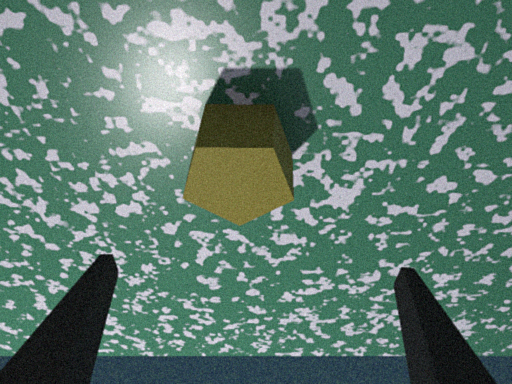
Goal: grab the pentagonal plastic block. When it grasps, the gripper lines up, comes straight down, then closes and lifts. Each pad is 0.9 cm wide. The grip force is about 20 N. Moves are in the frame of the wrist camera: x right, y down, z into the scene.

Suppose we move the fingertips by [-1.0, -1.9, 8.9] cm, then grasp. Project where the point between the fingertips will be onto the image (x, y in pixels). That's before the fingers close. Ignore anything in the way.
[236, 196]

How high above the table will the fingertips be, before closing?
0.6 cm

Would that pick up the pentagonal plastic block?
No
